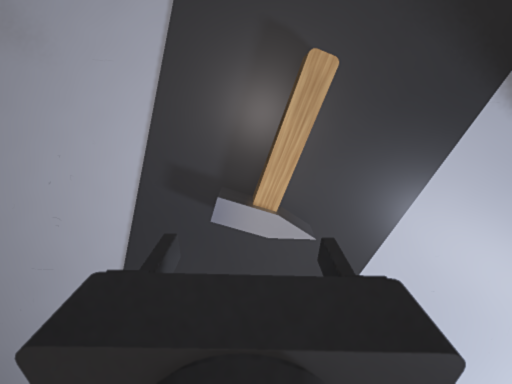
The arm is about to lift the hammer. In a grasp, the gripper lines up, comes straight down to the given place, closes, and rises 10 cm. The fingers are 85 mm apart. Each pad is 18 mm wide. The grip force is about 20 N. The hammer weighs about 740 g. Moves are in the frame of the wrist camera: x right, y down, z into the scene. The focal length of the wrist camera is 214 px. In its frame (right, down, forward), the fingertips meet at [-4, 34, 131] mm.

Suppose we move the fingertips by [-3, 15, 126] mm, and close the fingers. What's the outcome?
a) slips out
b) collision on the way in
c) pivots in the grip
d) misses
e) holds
b

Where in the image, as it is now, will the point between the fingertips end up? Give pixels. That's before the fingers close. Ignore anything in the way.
[249, 232]

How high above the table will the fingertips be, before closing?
15 mm
